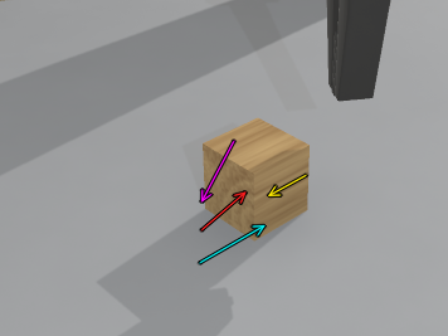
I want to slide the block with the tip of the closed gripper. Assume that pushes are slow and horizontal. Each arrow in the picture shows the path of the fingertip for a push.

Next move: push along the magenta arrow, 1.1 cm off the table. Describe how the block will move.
It slides, and turns counterclockwise by about 30° (seen from above).
